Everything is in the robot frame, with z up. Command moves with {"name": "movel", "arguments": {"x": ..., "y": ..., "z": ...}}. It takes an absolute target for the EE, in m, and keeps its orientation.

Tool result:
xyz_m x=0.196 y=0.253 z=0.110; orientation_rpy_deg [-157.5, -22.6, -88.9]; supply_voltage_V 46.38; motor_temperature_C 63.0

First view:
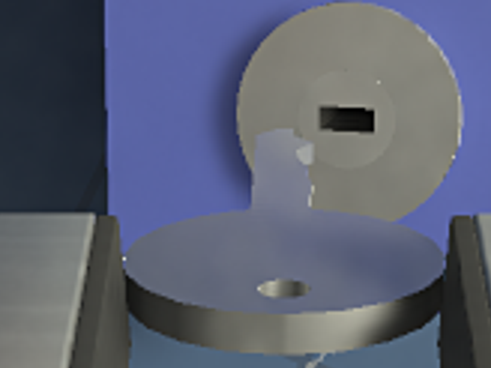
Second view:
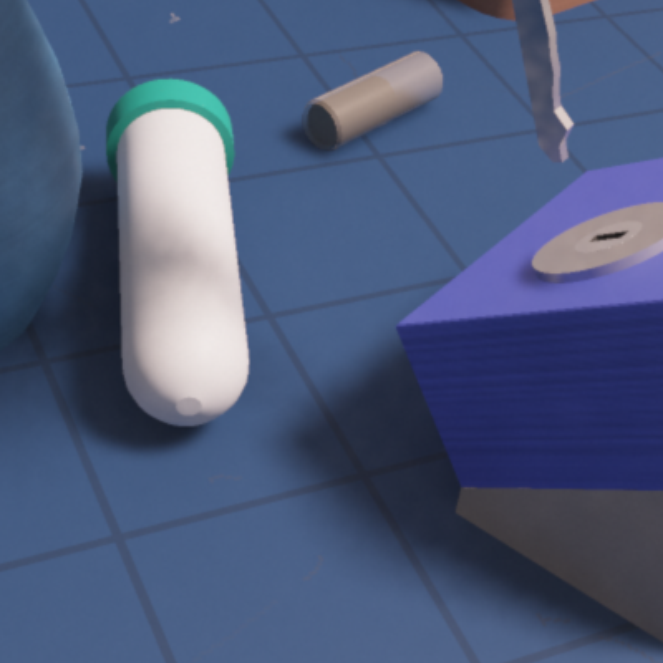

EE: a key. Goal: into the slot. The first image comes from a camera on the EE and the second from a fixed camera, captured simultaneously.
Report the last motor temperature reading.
63.0 C
